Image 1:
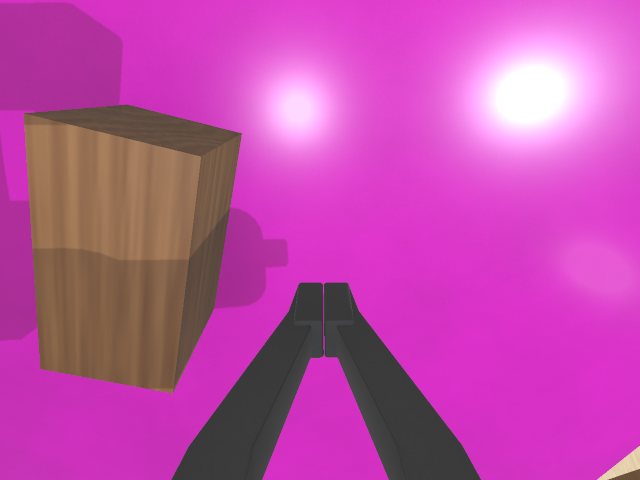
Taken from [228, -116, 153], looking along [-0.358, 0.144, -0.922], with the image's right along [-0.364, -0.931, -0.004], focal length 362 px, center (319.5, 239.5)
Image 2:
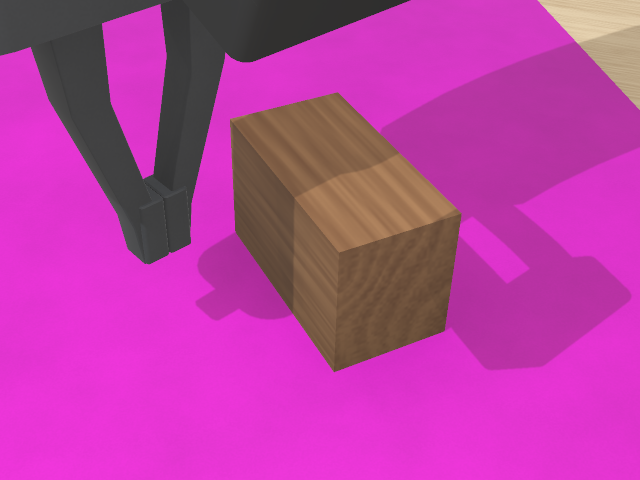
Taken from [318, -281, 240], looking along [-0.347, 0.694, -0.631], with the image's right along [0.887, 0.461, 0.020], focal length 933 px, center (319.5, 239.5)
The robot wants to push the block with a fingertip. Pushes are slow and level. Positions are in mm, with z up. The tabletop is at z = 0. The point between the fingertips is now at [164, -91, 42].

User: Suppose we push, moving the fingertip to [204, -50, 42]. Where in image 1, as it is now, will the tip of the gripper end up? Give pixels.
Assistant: [163, 240]

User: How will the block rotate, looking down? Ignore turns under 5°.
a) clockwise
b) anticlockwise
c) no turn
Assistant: b

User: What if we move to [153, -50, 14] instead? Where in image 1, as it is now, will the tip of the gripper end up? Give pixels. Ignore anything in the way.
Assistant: [247, 312]

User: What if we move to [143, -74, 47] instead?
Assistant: [299, 364]
